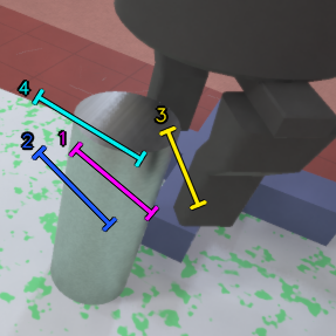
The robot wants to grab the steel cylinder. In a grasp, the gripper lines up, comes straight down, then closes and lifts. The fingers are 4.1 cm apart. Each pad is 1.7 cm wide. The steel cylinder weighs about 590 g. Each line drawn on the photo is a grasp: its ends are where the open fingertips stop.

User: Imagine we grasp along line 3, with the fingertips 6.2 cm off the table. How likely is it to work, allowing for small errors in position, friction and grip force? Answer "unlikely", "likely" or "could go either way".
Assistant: unlikely
